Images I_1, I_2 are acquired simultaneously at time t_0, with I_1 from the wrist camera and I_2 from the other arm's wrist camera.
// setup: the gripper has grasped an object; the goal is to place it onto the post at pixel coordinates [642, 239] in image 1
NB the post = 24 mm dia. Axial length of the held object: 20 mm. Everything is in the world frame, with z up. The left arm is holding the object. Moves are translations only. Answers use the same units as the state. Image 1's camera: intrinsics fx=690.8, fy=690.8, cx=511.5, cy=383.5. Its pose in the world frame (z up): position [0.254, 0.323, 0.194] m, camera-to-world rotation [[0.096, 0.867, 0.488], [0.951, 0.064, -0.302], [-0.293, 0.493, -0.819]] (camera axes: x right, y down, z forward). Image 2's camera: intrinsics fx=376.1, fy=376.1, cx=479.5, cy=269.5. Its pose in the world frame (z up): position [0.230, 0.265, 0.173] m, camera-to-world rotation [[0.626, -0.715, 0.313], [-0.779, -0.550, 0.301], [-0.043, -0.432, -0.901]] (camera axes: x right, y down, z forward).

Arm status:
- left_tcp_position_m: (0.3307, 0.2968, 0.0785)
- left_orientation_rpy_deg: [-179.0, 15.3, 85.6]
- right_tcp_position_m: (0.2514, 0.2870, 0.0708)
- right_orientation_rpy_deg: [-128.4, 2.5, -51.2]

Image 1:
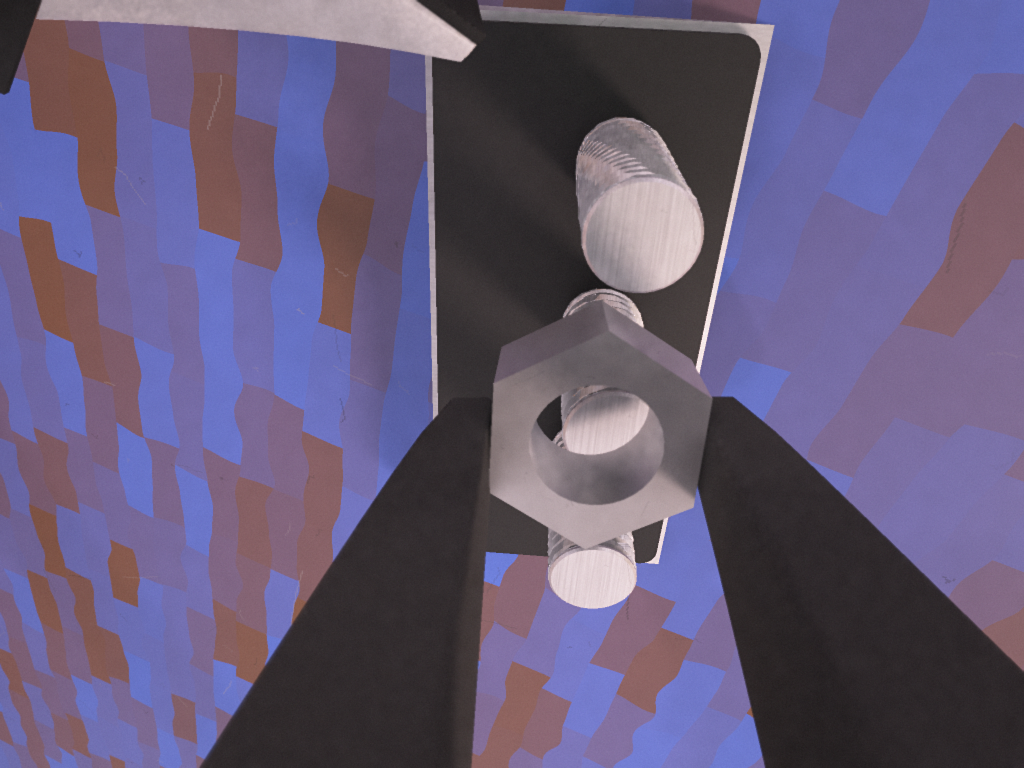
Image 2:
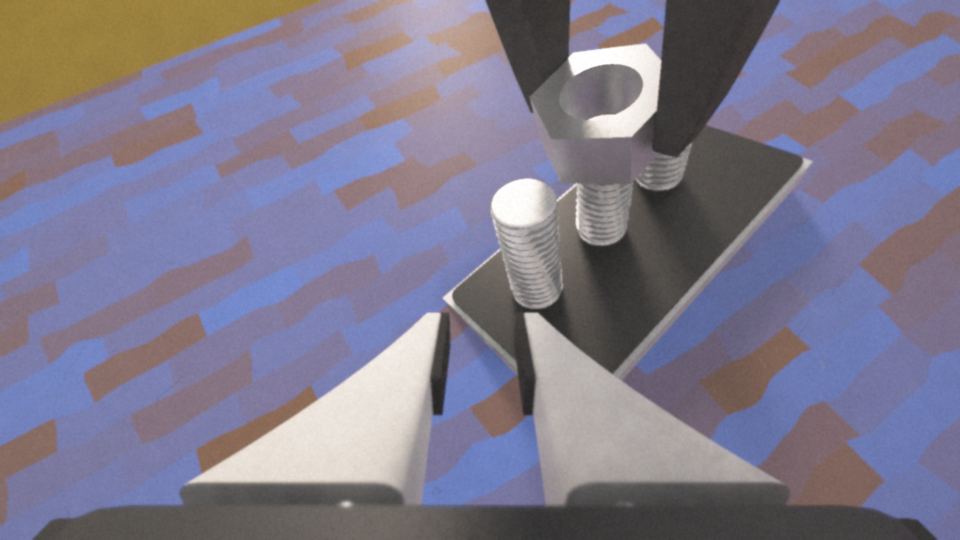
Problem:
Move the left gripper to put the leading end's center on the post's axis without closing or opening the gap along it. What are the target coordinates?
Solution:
(0.2981, 0.3081, 0.0769)
